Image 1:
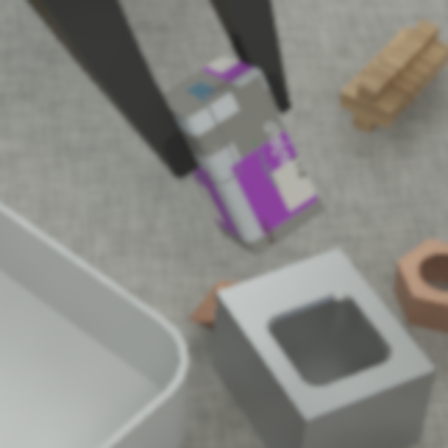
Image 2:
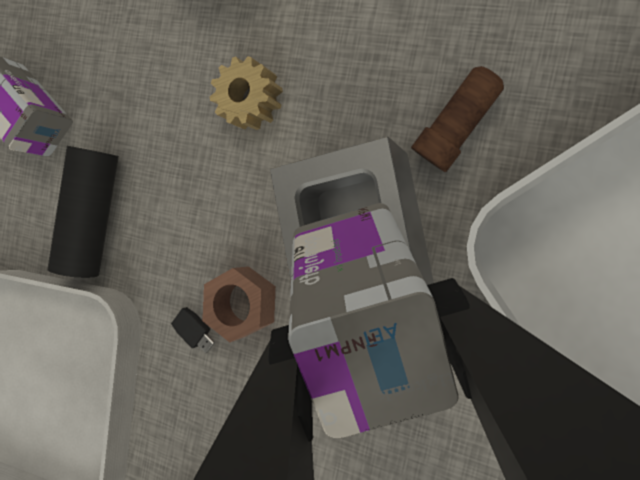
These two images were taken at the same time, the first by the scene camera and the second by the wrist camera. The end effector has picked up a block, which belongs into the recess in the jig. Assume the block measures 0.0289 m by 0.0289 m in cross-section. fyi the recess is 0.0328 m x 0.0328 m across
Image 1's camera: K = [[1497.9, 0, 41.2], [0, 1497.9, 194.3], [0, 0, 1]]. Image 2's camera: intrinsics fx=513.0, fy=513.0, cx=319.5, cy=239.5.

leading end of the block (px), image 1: [272, 221]
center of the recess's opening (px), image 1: [328, 338]
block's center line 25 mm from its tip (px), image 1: [242, 160]
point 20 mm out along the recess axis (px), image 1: [334, 301]
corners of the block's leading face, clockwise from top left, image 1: [218, 232], [287, 187], [328, 209], [256, 257]
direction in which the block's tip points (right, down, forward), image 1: [0.45, 0.81, 0.38]
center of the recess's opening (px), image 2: [340, 218]
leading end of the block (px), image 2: [352, 258]
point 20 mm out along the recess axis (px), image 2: [323, 216]
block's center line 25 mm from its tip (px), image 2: [360, 299]
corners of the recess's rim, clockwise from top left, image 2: [295, 188], [371, 169], [387, 251], [310, 266]
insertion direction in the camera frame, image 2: [0.34, 0.00, 0.94]
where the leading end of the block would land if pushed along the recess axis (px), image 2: [388, 254]
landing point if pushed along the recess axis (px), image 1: [262, 319]
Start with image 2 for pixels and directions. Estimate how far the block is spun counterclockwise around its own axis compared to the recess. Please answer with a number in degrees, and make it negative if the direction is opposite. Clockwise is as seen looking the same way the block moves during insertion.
2
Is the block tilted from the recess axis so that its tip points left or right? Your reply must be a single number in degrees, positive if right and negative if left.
-20
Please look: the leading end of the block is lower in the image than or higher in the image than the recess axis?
lower
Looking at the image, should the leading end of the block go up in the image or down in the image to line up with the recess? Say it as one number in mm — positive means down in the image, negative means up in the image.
-14.1
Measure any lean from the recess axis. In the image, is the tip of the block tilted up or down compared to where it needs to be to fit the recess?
up
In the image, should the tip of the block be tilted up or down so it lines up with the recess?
down
